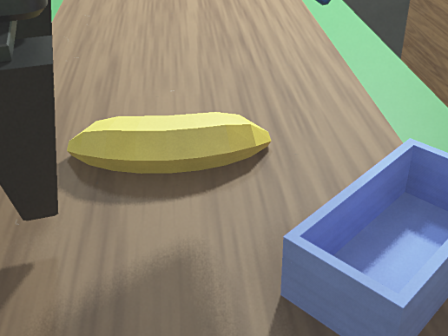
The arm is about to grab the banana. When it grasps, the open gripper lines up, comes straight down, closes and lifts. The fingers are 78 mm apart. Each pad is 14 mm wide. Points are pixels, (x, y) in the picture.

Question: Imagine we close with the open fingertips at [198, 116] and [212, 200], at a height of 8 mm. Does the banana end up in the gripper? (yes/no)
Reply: yes
